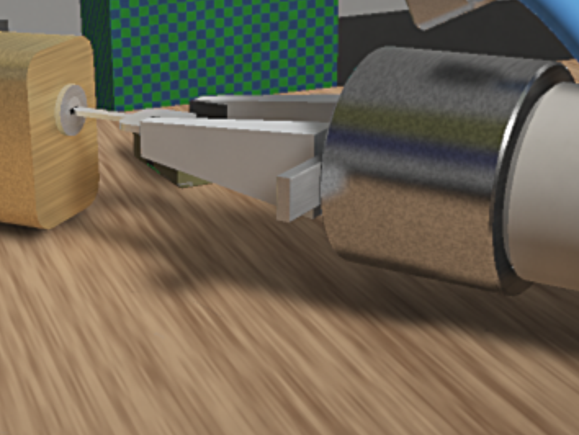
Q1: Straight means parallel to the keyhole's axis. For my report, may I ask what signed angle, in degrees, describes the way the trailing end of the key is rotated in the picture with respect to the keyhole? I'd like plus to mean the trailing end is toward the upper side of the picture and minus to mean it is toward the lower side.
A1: -2°
